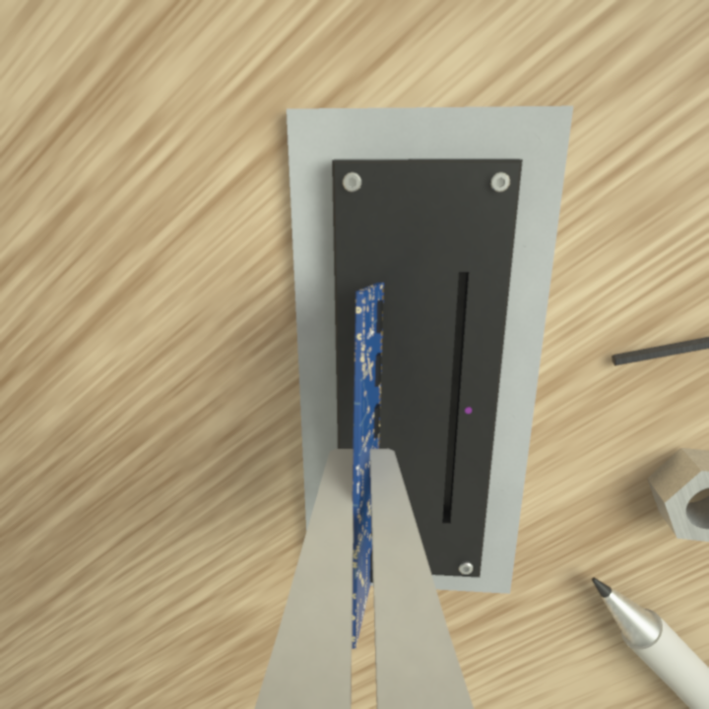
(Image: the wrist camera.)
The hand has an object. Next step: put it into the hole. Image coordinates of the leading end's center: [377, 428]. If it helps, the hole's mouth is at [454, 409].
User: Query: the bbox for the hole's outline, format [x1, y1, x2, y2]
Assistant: [442, 274, 468, 521]

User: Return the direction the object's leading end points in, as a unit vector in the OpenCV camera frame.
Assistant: [0.16, -0.18, 0.97]

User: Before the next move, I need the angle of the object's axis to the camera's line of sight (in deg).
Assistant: 19 deg

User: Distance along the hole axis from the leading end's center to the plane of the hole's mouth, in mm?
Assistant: 10.8 mm

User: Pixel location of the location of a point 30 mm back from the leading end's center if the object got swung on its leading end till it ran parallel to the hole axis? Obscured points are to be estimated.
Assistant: [371, 489]

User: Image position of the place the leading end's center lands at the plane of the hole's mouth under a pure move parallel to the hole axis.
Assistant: [378, 410]

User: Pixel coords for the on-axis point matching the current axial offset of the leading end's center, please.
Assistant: [457, 426]

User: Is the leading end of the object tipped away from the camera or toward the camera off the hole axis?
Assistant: Away

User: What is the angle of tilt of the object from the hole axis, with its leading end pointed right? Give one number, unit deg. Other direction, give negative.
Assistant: 4
